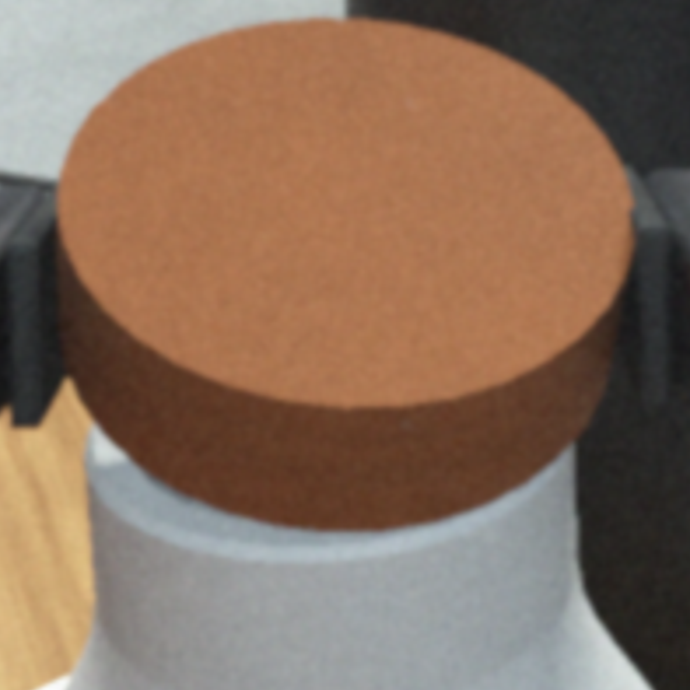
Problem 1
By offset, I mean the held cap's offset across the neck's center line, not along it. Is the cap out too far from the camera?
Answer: No
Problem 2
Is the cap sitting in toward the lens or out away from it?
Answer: in
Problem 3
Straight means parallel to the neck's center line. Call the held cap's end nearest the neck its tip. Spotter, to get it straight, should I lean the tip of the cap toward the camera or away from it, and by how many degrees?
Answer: Toward the camera, 20°
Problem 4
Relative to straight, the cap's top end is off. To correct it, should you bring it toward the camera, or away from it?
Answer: away
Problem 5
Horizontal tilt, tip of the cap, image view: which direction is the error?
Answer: Left
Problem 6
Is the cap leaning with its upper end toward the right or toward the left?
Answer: Its upper end is leaning toward the right.
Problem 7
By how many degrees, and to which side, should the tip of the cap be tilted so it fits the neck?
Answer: 6° to the right
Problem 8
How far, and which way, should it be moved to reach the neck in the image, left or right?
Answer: 0.9 mm left
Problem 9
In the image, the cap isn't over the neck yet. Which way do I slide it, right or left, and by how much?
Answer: Left, 0.9 mm
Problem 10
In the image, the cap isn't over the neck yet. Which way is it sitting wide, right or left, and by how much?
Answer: Right, 0.9 mm
